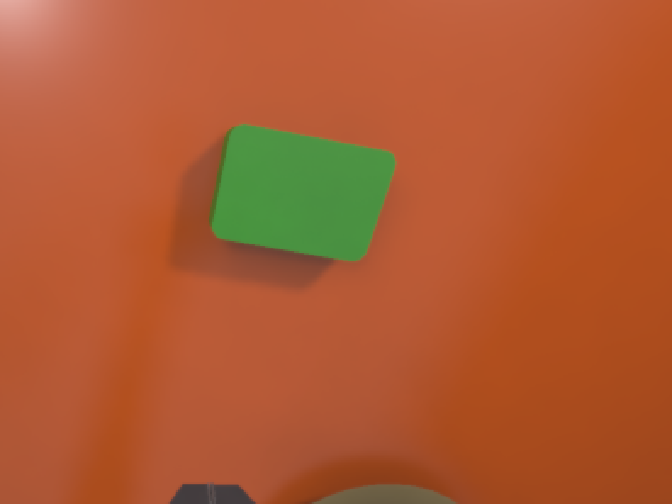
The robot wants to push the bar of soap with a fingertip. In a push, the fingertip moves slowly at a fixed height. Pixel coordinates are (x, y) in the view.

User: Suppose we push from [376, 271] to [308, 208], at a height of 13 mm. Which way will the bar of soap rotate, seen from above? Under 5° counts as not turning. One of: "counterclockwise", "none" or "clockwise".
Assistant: none
